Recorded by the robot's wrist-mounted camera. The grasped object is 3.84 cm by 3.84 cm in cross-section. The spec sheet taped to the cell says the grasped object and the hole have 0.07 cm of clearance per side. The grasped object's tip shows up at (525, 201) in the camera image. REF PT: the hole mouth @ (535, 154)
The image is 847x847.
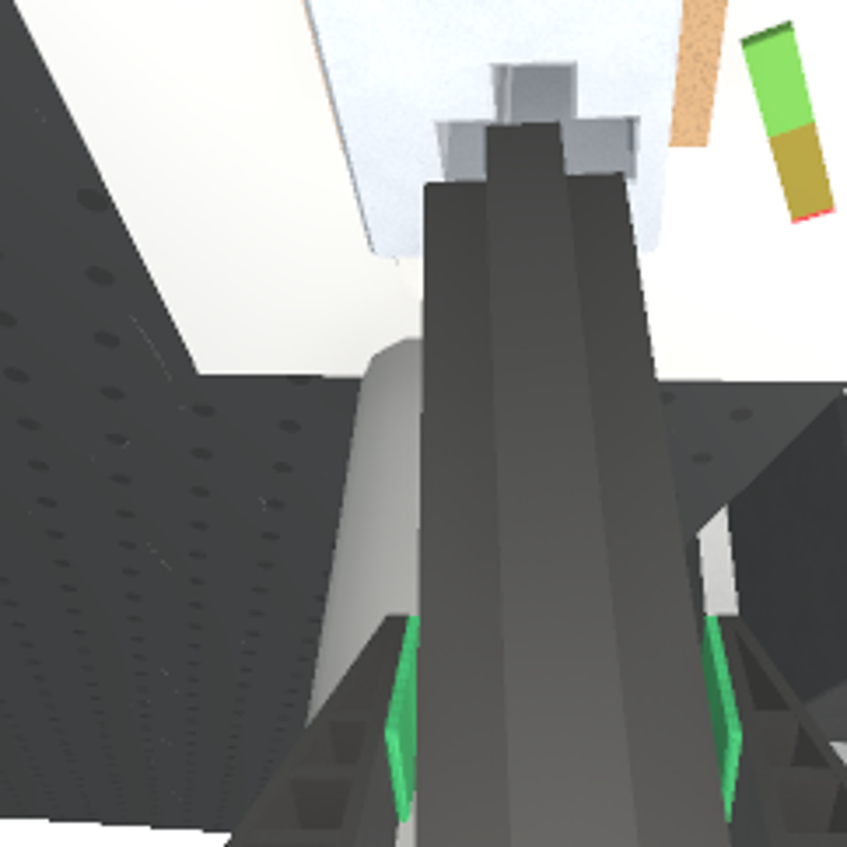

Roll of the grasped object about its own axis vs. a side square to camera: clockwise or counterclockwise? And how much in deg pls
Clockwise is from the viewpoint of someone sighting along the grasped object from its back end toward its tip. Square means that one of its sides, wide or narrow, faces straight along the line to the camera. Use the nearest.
clockwise, 1 degree
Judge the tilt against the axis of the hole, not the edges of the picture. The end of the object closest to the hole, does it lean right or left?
It leans left.
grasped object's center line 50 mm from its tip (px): (540, 406)
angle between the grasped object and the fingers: 26 degrees
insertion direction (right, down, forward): [0.01, -0.84, 0.55]
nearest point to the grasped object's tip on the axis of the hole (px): (534, 197)
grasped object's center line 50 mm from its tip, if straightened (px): (519, 404)
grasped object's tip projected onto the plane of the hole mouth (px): (526, 158)
